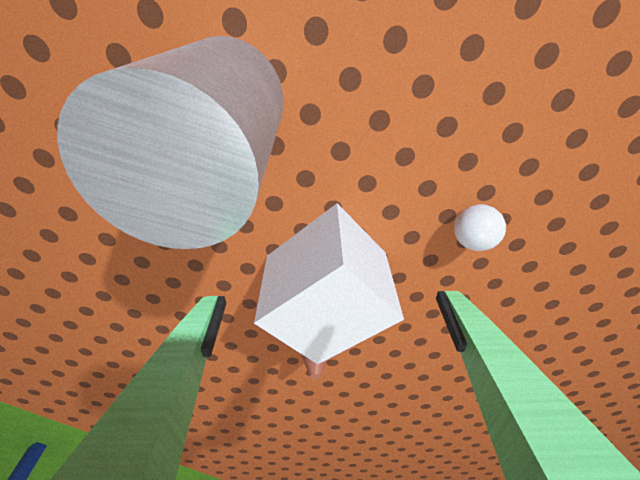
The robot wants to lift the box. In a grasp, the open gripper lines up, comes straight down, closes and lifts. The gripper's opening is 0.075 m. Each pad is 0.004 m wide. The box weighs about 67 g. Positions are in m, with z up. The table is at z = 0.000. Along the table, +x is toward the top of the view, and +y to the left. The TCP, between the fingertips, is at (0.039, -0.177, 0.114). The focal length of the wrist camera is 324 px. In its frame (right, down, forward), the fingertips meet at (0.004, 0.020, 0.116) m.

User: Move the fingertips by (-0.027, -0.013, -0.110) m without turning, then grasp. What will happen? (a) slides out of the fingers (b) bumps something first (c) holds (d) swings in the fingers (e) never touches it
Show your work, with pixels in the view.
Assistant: Open fingertips: (287, 207) and (397, 204)
Their height above the table: 0.004 m
Way in: clear.
The fingers overlap it by 0.061 m from their tips.
They meet a corner or a slope.
That's too steep for friction to hold.
Answer: a

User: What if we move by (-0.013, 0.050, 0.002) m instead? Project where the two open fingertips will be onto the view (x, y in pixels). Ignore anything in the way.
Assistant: (96, 328) and (296, 323)

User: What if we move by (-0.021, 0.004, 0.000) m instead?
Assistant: (225, 335) and (415, 331)

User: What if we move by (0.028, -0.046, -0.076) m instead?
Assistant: (343, 147) and (494, 143)

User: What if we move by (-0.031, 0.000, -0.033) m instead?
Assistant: (251, 293) and (403, 290)
